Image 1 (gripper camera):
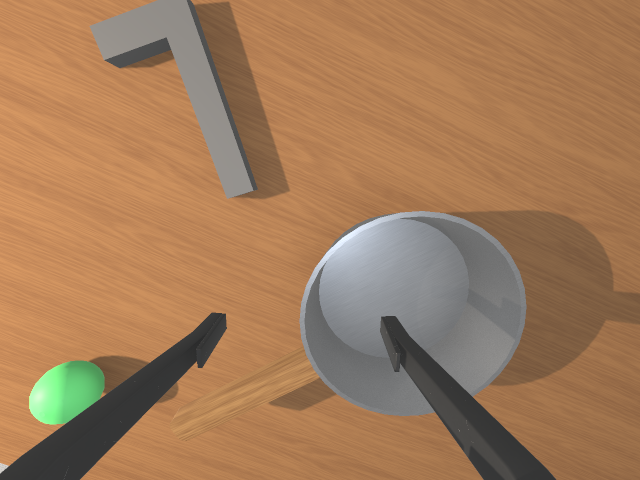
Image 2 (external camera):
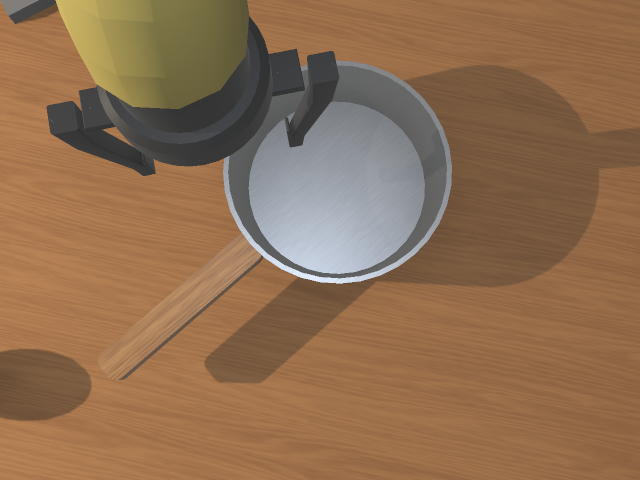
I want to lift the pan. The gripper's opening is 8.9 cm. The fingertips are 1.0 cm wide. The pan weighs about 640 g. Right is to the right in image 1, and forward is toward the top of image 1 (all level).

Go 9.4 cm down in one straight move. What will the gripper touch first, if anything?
The pan
